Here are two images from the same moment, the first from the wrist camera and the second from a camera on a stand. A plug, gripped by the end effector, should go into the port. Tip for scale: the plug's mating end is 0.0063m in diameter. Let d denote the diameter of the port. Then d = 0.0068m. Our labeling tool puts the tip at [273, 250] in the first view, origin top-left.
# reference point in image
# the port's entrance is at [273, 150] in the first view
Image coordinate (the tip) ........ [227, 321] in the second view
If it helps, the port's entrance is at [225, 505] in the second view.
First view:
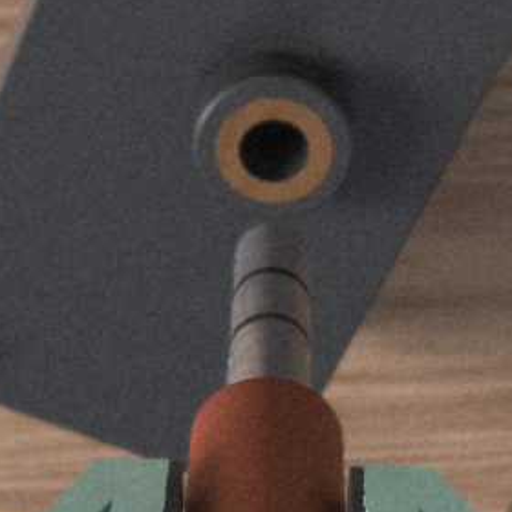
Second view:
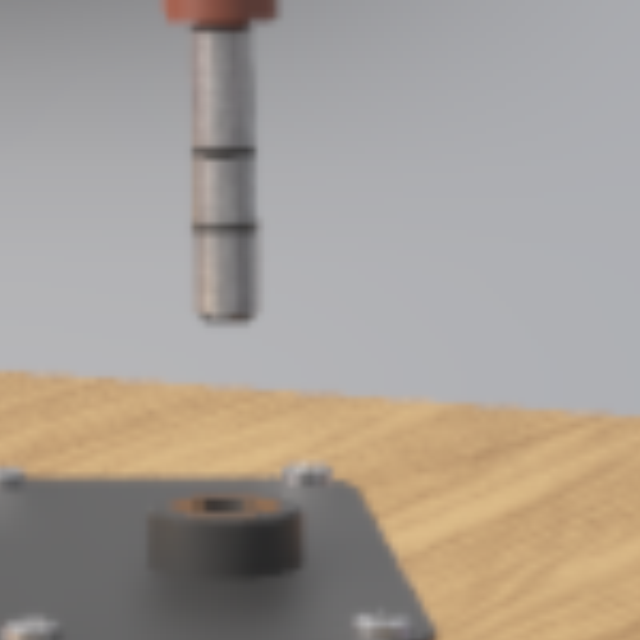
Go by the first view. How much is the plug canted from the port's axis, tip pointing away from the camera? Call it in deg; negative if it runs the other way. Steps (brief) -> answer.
Tip at [273, 250]
30 mm back along its center line: [267, 442]
If it were straight, that would be at [267, 457]
The difference has a component of 15.1 px nearer to the camera
At about 11.22 px/mm, that's 15.1 / 11.22 = 1.3 mm
Its rear end leans asin(1.3 / 30) = 2° that way, so its tip points further from the camera
Answer: 2
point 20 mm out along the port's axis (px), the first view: [270, 257]
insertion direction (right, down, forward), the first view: [0.00, -0.47, 0.88]
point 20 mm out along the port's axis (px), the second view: [225, 308]
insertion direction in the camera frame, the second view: [-0.02, 0.99, 0.16]
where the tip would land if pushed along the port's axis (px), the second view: [227, 506]
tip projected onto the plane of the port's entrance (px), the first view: [275, 152]
